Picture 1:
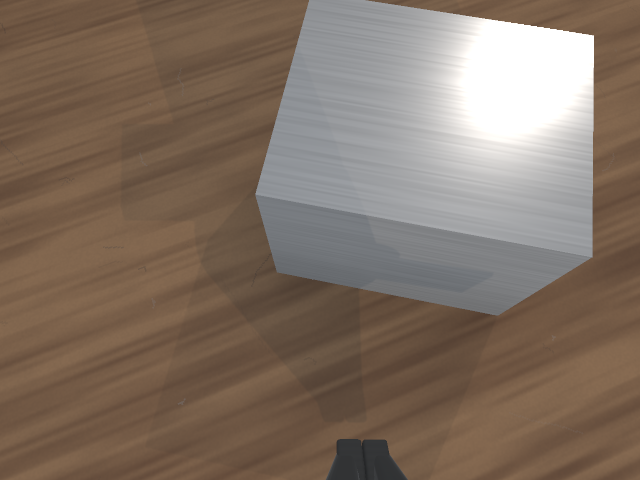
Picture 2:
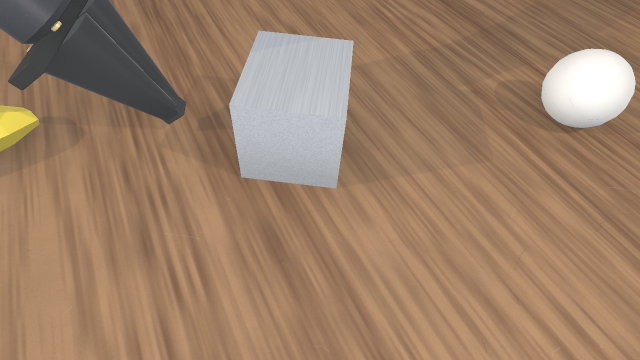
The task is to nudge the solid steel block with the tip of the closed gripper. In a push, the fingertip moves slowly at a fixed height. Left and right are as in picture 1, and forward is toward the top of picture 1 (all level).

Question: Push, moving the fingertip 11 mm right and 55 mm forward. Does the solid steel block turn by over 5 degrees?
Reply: No.
